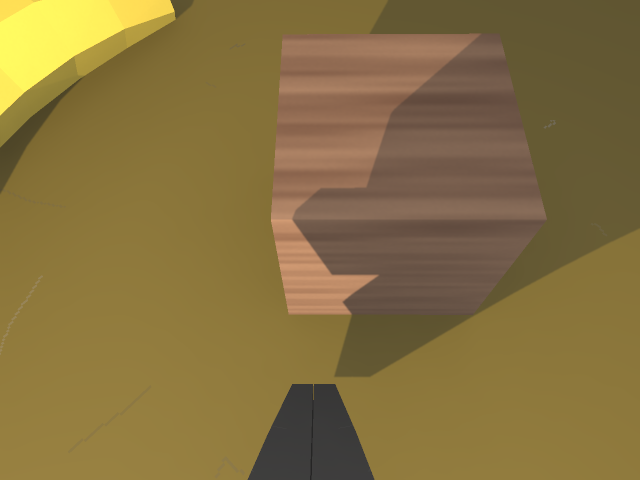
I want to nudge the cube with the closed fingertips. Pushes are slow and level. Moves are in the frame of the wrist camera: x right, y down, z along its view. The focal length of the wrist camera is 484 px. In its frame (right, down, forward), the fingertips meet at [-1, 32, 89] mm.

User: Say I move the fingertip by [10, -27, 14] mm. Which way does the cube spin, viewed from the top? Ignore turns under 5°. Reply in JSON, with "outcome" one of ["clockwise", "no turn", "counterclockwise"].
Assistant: {"outcome": "no turn"}

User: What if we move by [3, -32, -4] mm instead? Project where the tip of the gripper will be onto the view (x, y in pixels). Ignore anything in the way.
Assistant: [333, 237]
